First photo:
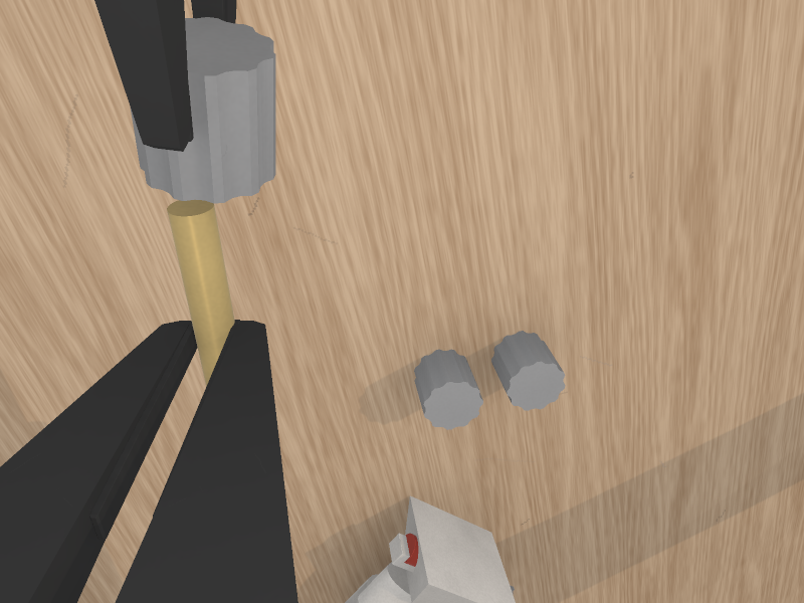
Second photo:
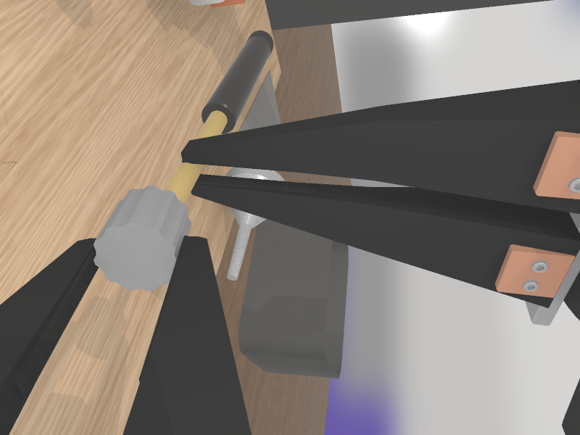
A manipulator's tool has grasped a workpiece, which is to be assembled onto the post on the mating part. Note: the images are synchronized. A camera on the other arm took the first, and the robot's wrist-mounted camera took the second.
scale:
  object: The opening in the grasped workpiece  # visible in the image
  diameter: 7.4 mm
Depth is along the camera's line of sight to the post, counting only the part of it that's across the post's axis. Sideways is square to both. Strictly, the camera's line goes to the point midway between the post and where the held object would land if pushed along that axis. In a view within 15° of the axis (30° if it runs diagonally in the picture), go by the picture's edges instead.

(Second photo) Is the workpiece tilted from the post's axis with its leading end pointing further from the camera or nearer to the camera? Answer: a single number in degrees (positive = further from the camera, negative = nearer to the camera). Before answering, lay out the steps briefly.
Leading end at (154, 218)
10 mm back along its center line: (145, 239)
If it were straight, that would be at (139, 243)
The difference has a component of 5.5 px nearer to the camera
At about 2.76 px/mm, that's 5.5 / 2.76 = 2.0 mm
Its tail end leans asin(2.0 / 10) = 12° that way, so its leading end points further from the camera
Final answer: 12
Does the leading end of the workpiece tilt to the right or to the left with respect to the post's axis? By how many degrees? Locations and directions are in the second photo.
left, 4 degrees
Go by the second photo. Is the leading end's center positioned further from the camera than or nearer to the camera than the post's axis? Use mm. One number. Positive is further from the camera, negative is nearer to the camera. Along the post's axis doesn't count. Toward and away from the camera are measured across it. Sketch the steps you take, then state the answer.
The second photo: leading end at (154, 218), post at (164, 214)
The first photo: leading end at (210, 166), post at (190, 206)
Let g be the gap along the axis, d the offset away from the second photo's camera, and s the offset to the right in the second photo
s ≈ -1.8 mm
In the second photo it looks 1.9 mm out along the axis: 0.7 g + 0.71 d + 0.01 s = 1.9
In the first photo it looks 5.4 mm out along the axis: 0.92 g + 0.31 d - 0.24 s = 5.4
Solving: g = 6.7 mm, d = -3.9 mm
Final answer: -3.9
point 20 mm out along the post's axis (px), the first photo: (164, 73)
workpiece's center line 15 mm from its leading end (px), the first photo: (202, 67)
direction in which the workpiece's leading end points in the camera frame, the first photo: [-0.13, 0.73, 0.67]
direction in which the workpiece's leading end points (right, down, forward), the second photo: [-0.03, -0.51, 0.86]
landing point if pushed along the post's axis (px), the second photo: (163, 202)
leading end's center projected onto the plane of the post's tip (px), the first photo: (217, 208)
